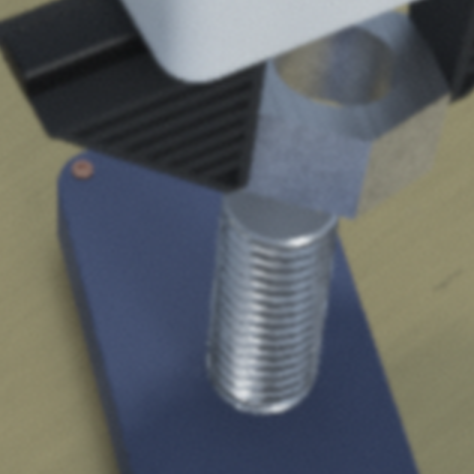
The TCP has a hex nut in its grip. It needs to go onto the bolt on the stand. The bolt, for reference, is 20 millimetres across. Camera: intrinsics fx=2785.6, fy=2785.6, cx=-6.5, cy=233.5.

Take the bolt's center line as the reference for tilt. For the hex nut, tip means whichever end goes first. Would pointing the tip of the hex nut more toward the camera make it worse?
Yes
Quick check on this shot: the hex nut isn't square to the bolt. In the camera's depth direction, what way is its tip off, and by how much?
Toward the camera, 9°
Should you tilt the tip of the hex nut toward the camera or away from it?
away
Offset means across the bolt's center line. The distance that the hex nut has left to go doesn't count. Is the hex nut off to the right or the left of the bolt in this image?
The right
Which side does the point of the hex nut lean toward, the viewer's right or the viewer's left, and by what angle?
The viewer's left, 3°
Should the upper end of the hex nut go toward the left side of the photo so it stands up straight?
Yes
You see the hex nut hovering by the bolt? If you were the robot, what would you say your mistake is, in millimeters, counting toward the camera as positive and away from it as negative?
-3 mm
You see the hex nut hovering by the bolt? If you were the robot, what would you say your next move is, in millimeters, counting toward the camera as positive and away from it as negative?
+3 mm
